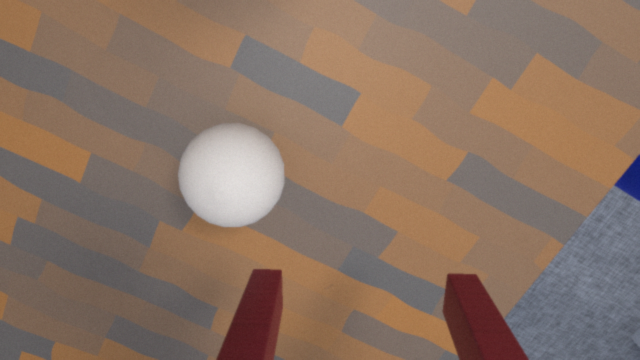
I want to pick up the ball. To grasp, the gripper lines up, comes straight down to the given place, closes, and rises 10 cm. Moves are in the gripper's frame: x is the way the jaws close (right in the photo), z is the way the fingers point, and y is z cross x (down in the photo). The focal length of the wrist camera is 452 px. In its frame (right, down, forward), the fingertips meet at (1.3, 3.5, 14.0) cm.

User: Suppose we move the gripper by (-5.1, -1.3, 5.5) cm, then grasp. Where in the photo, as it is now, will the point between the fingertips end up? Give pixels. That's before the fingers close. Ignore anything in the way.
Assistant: (234, 185)

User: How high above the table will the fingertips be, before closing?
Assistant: 2.0 cm

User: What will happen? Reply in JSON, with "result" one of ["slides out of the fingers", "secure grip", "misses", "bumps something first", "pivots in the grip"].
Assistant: {"result": "secure grip"}
